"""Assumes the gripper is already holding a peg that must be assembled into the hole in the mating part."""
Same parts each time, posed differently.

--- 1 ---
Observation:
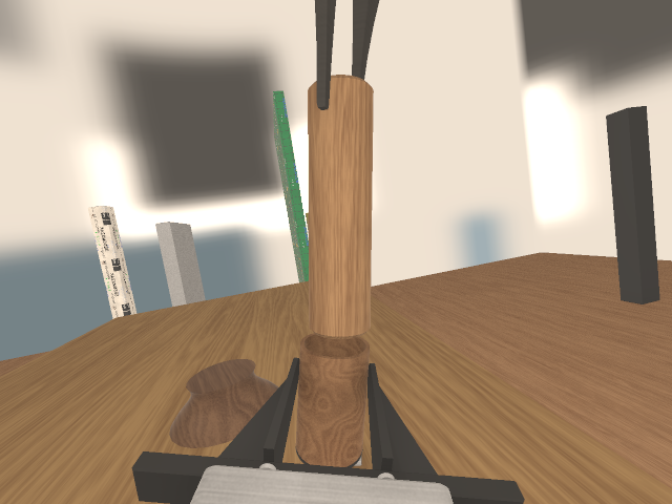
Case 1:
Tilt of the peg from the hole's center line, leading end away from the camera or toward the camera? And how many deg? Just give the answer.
0°

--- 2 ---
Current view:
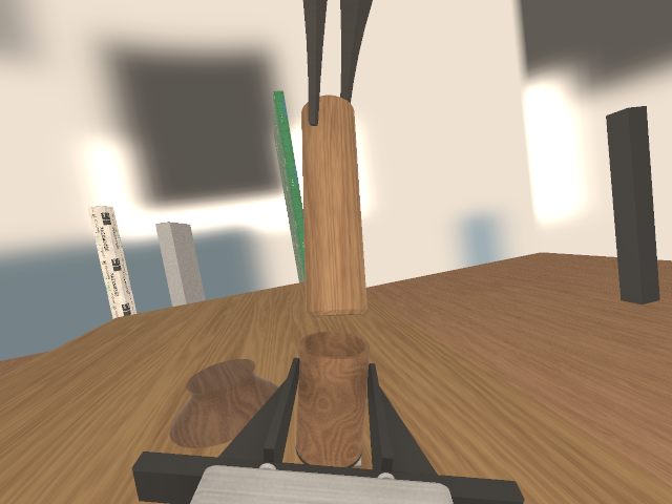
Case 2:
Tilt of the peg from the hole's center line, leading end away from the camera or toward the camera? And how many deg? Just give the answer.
18° toward

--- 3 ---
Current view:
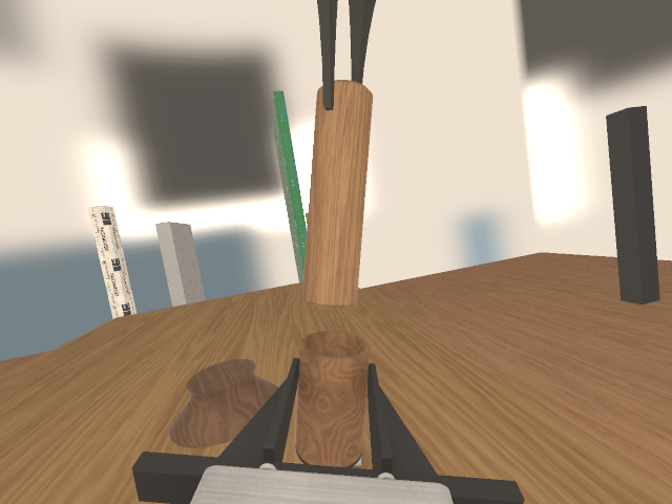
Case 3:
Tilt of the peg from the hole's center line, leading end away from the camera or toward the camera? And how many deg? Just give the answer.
4° toward

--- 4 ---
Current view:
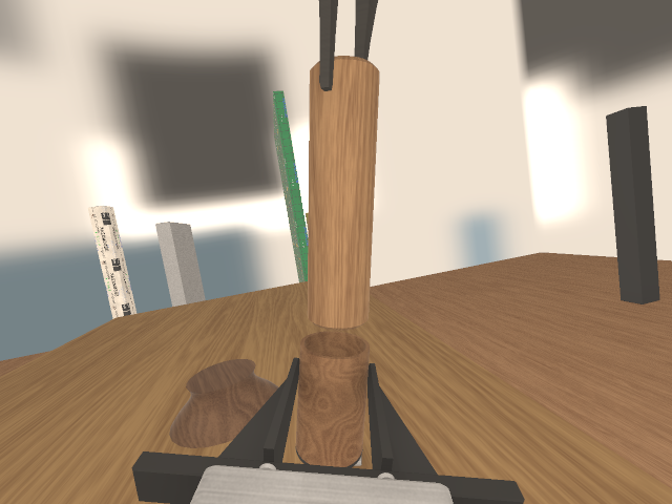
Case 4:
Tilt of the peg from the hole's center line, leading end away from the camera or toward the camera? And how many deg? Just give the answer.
4° away

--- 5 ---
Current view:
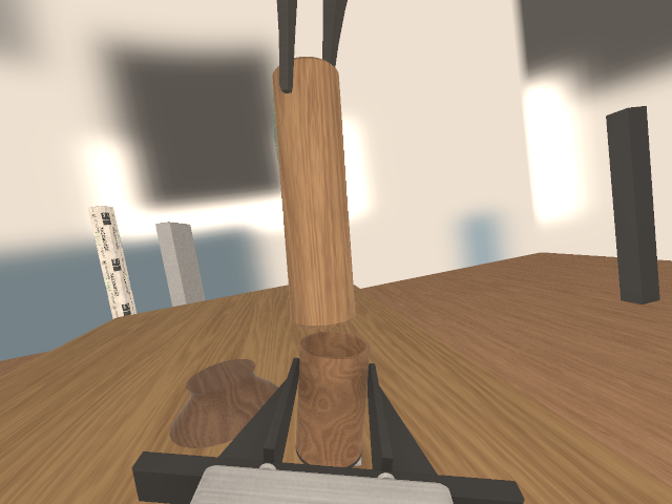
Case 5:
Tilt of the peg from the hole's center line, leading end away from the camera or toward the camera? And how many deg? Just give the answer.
3° toward
